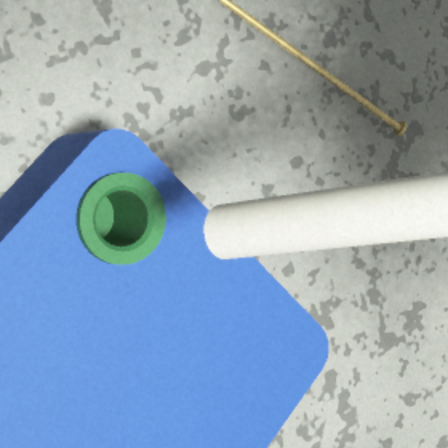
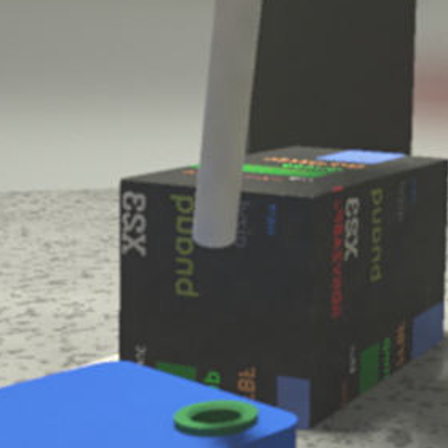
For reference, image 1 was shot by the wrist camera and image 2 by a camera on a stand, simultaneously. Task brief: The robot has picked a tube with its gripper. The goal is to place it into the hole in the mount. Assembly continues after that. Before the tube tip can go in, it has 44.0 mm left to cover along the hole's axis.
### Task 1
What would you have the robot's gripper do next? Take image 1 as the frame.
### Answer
Tilt the tube's back end 8.3° toward the bottom of the picture and 18.6° nearer to the camera, pivoting on its tip. Shift the tube 1 mm toward the top of the picture. Then slide it straight in.
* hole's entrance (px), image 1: [124, 218]
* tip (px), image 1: [223, 231]
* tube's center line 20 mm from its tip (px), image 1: [311, 220]
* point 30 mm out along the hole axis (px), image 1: [187, 222]
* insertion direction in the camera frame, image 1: [-0.54, 0.02, 0.84]
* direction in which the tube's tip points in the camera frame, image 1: [-0.78, 0.13, 0.61]
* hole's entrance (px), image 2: [216, 413]
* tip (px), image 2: [213, 236]
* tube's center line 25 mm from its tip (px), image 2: [223, 144]
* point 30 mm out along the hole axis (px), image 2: [218, 293]
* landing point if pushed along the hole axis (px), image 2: [211, 413]
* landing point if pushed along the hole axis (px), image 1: [124, 224]
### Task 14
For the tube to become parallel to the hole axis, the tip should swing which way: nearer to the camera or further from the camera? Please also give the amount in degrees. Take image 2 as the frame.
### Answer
19.9° nearer
